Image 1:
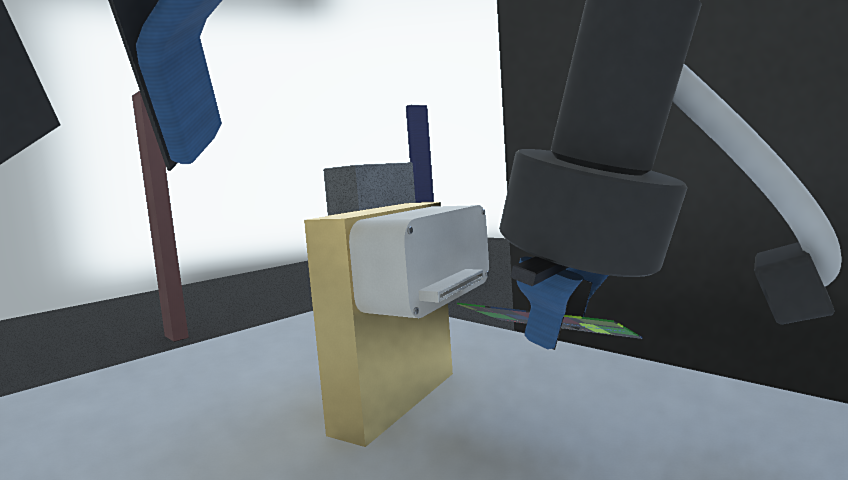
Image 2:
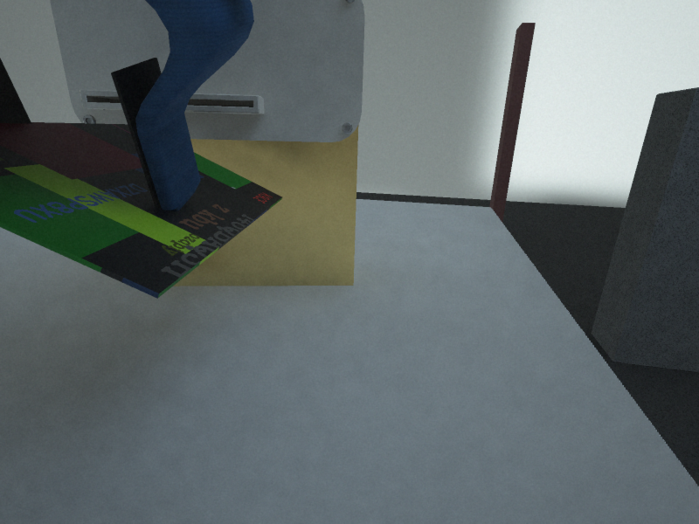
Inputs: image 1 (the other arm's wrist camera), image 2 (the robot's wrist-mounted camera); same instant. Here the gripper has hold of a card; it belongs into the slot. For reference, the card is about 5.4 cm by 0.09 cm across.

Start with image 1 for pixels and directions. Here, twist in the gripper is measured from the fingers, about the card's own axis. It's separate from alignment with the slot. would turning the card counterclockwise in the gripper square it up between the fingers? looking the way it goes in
yes
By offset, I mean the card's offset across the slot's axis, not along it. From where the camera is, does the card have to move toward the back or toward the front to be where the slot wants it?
front
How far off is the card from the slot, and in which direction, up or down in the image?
15 mm down
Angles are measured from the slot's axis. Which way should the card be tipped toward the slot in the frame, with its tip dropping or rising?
dropping
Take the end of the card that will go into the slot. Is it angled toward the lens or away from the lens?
Away from the lens
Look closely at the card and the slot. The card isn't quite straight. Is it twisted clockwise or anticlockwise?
clockwise
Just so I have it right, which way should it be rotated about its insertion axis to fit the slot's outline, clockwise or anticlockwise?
Anticlockwise
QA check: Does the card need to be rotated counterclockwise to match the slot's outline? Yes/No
Yes
